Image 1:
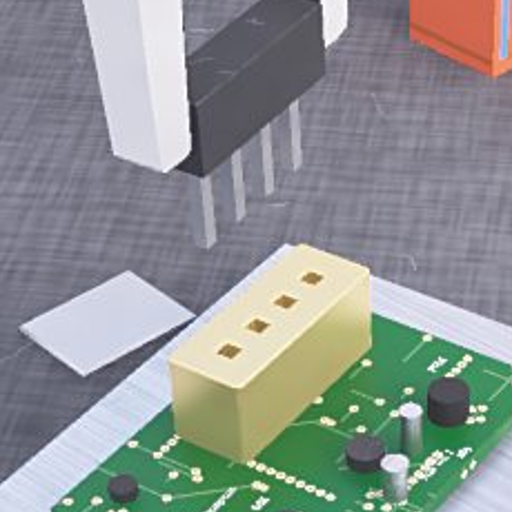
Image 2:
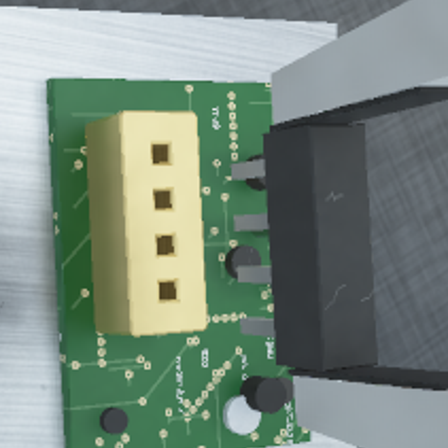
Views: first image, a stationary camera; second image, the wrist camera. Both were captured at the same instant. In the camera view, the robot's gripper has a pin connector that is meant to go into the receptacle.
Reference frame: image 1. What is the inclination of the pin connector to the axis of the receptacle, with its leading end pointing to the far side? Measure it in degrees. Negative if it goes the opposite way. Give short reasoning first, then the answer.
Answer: Leading end at (249, 203)
20 mm back along its center line: (240, 92)
If it were straight, that would be at (242, 91)
The difference has a component of 1.3 px to the near side
At about 3.45 px/mm, that's 1.3 / 3.45 = 0.4 mm
Its rear end leans asin(0.4 / 20) = 1° that way, so its leading end points to the far side
Final answer: +1

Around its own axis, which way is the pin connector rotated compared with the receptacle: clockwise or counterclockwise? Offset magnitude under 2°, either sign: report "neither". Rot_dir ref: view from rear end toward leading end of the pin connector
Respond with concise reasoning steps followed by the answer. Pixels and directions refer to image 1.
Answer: Across its leading end, its midline runs from (243, 201) to (256, 205)
Matched to the receptacle, that would run from (243, 201) to (255, 205)
So it's rolled about 1° counterclockwise
Final answer: neither

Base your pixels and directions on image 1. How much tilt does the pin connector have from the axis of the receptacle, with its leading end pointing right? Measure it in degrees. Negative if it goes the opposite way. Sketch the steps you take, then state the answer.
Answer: Leading end at (249, 203)
20 mm back along its center line: (240, 92)
If it were straight, that would be at (242, 91)
The difference has a component of 1.9 px left
At about 6.69 px/mm, that's 1.9 / 6.69 = 0.3 mm
Its rear end leans asin(0.3 / 20) = 1° that way, so its leading end points right
Final answer: +1

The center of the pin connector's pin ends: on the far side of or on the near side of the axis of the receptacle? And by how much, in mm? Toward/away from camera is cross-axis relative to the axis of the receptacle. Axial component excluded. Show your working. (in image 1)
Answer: Image 1: leading end at (249, 203), receptacle at (271, 311)
Image 2: leading end at (242, 248), receptacle at (165, 222)
Let g be the gap along the axis, d the offset away from image 1's camera, and s the offset to the right in image 1
s ≈ -2.4 mm
In image 1 it looks 17.0 mm out along the axis: 0.81 g + 0.59 d = 17.0
In image 2 it looks 5.5 mm across the axis (down is positive): -0.84 d - 0.54 s = 5.5
Solving: g = 24.6 mm, d = -5.0 mm
Final answer: 5.0 mm to the near side
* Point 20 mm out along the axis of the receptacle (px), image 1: (265, 210)
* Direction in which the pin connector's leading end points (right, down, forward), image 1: [0.01, 0.71, 0.70]
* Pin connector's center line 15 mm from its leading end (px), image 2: (293, 247)
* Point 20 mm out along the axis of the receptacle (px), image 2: (219, 215)
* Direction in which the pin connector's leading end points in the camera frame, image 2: [-0.44, -0.01, 0.90]
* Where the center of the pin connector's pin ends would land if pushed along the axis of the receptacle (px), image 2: (173, 253)
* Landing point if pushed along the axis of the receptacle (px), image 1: (258, 330)

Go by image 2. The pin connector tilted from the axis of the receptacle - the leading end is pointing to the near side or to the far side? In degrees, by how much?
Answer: 0°
